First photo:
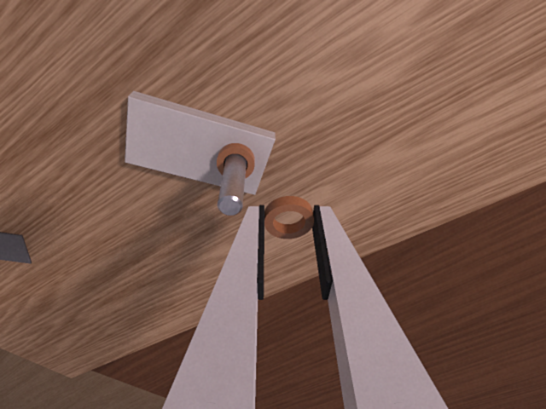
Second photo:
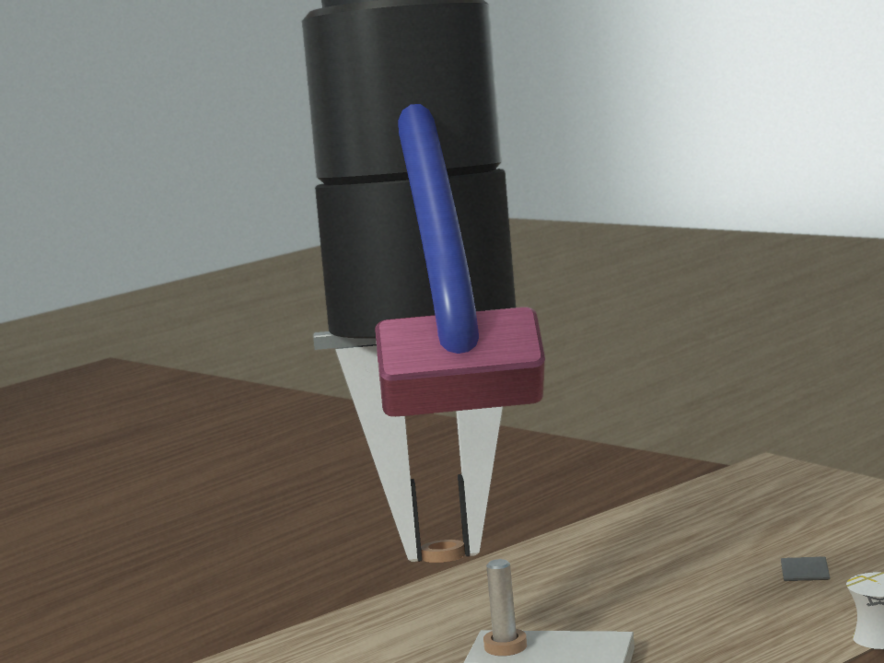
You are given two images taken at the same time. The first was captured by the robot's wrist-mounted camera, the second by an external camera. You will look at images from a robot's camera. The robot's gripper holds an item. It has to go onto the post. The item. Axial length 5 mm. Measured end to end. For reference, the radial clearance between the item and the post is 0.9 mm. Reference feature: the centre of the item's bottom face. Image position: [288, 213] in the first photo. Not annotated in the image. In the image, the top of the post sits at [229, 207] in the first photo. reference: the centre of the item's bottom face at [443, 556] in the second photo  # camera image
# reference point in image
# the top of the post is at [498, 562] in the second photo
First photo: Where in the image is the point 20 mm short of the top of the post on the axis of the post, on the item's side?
[224, 243]

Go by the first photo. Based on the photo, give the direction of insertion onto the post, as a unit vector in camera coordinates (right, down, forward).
[-0.01, -0.61, 0.80]

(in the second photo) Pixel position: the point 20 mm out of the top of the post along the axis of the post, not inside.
[494, 516]

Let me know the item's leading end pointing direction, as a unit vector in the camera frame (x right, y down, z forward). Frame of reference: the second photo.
[0.10, 0.99, 0.13]

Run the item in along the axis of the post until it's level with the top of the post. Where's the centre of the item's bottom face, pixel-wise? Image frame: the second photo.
[444, 569]

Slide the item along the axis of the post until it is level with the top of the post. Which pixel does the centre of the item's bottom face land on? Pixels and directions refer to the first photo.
[287, 204]

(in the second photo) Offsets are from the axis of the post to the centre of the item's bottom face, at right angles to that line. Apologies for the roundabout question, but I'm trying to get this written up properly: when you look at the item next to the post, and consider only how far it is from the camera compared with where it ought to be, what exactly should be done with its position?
Move it farther from the camera

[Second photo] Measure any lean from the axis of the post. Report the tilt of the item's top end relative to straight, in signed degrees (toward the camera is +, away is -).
-5°

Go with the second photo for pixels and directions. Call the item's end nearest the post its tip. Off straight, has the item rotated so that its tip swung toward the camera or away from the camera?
Toward the camera

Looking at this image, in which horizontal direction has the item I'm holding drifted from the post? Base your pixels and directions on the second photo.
To the left.

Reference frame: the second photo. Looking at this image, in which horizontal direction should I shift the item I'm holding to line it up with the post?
To the right.

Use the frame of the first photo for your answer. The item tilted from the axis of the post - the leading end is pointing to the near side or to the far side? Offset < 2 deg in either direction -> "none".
Near side

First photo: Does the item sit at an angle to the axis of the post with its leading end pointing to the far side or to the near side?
Near side
